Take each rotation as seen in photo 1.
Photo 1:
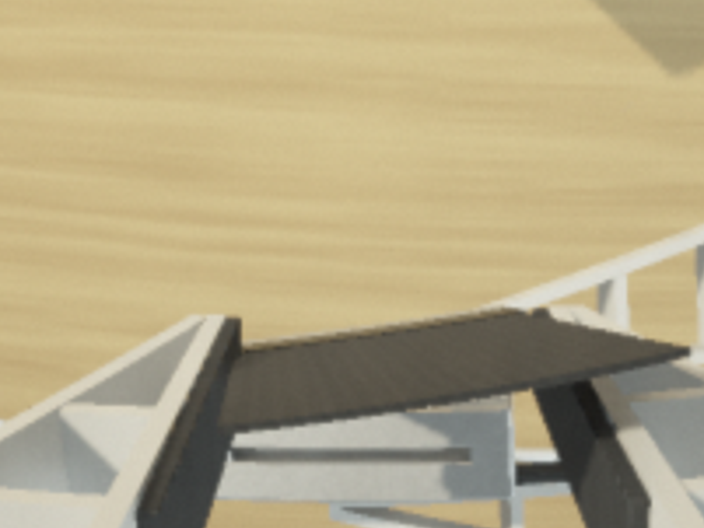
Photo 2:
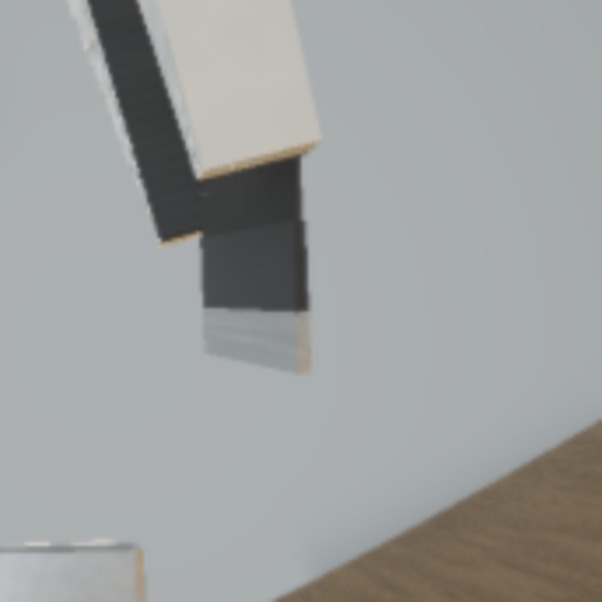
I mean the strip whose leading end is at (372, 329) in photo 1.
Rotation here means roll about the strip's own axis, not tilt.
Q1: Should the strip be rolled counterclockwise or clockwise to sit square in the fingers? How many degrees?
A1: clockwise, 6°
